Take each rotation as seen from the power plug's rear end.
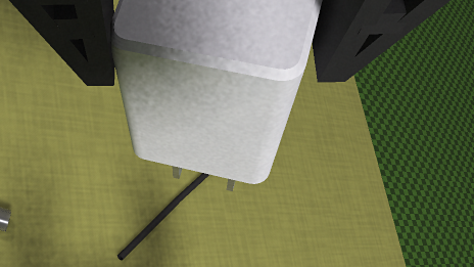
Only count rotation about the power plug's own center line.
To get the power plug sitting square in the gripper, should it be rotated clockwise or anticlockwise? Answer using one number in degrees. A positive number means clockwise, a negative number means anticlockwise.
-17.0
